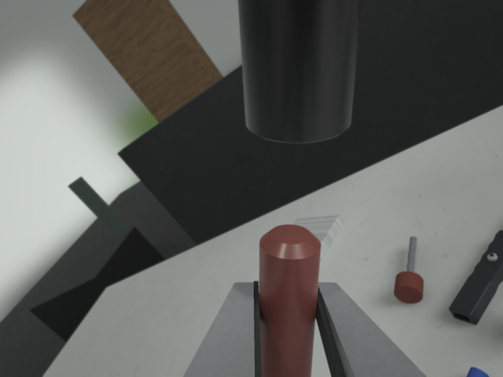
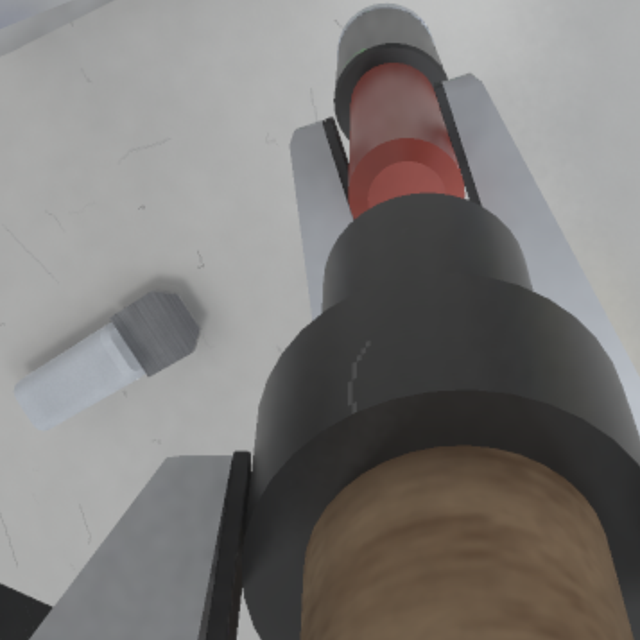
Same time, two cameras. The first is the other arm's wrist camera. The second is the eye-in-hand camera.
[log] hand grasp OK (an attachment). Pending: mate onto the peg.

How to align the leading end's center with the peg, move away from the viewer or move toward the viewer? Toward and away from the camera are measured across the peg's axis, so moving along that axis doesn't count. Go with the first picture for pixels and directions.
Away
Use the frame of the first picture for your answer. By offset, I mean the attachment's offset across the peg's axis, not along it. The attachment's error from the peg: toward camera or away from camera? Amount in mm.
Toward camera, 1.8 mm.
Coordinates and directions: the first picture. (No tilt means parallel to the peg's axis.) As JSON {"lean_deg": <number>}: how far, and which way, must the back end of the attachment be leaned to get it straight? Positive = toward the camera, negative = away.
{"lean_deg": -10.5}
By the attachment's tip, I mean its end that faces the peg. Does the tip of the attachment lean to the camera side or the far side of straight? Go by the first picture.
It leans to the far side, by 10.5°.
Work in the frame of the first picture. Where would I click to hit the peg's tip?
(290,233)
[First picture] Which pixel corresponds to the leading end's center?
(297,121)
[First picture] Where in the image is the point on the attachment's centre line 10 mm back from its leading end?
(298,61)
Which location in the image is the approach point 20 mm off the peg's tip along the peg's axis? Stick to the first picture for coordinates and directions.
(294,133)
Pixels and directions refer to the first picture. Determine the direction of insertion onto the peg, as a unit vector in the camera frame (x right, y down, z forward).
[0.00, 0.93, 0.38]
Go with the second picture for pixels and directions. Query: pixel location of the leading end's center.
(425,284)
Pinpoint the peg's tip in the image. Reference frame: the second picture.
(407,199)
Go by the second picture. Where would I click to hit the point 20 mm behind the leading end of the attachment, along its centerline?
(439,416)
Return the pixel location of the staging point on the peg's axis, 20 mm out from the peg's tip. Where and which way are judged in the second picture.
(415,256)
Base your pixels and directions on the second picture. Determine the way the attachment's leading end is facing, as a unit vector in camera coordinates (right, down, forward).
[0.00, -0.38, 0.92]
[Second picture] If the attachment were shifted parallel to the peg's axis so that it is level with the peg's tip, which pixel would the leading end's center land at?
(414,215)
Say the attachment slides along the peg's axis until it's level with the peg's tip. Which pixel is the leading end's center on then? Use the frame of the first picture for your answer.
(292,238)
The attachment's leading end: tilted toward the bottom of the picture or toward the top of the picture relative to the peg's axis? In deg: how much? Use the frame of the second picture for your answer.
10.6° up
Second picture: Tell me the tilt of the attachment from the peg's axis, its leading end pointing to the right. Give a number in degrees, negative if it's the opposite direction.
-0.3
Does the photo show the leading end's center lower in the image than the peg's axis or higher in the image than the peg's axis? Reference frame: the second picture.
Lower
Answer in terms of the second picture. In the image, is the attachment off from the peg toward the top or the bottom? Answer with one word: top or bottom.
bottom
